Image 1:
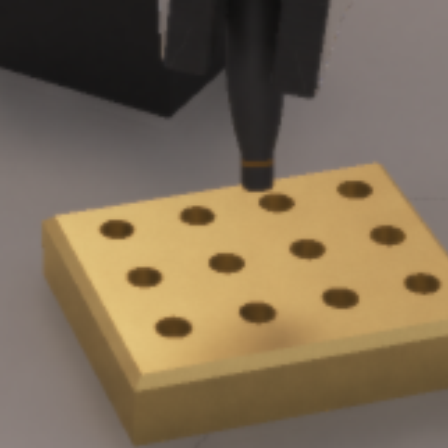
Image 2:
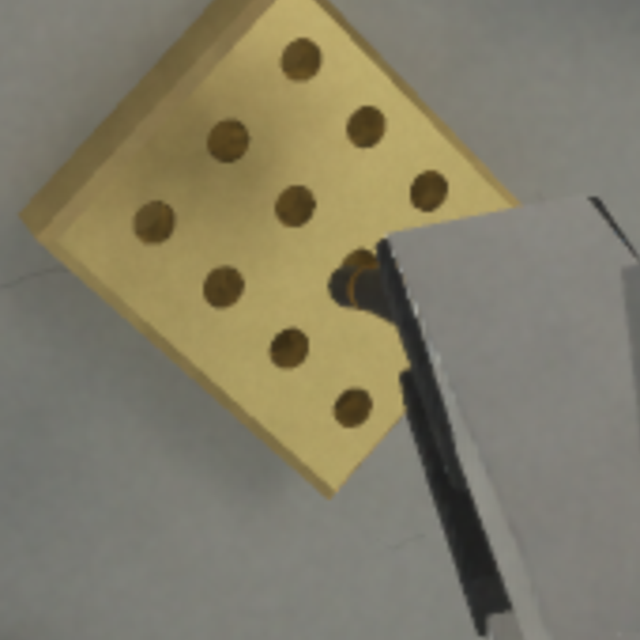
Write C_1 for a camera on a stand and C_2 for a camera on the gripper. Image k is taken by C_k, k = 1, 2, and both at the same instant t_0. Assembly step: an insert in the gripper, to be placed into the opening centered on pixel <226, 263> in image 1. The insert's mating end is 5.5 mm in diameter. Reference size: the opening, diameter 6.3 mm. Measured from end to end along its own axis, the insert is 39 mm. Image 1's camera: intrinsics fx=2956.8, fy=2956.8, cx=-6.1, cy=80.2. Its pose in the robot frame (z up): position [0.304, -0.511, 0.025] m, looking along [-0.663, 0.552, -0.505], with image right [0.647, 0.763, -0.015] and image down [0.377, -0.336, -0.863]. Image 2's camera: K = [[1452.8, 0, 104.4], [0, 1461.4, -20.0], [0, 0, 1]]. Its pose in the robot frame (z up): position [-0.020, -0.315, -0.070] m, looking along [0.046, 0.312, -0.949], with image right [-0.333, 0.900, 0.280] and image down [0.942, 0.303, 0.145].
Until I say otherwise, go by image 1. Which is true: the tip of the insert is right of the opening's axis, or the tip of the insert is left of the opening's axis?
Right

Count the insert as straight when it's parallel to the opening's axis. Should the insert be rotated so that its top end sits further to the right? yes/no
yes

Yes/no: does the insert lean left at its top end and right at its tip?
yes

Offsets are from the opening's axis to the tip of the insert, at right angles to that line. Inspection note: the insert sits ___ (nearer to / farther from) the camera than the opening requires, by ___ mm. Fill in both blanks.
Nearer to, 2.9 mm

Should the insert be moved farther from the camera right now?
Yes

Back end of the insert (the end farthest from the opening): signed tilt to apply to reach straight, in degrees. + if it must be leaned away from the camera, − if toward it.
-21°

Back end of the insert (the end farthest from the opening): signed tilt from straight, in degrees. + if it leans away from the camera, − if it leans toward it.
21°

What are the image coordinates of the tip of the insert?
(257, 189)

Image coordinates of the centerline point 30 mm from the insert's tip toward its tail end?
(254, 8)

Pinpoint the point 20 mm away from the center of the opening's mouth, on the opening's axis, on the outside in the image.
(229, 162)

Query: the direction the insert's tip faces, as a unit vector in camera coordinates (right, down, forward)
[0.03, 0.99, 0.15]

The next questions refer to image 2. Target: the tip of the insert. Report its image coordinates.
(341, 285)

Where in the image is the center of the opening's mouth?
(295, 206)

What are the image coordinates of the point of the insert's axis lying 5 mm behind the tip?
(368, 289)

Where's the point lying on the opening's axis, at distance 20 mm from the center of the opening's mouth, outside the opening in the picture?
(358, 252)

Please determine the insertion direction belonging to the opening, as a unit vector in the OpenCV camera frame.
[-0.28, -0.14, 0.95]

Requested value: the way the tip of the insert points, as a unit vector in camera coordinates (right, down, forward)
[-0.56, 0.07, 0.83]

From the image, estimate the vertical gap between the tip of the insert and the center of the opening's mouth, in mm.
16.8 mm

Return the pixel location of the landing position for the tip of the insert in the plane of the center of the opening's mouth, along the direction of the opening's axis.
(290, 244)

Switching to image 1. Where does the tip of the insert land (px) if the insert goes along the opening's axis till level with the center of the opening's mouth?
(254, 273)

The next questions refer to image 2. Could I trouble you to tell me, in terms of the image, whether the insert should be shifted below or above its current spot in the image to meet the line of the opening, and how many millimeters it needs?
Above, 5.5 mm

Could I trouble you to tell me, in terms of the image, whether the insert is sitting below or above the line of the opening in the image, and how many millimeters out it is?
Below, 5.5 mm
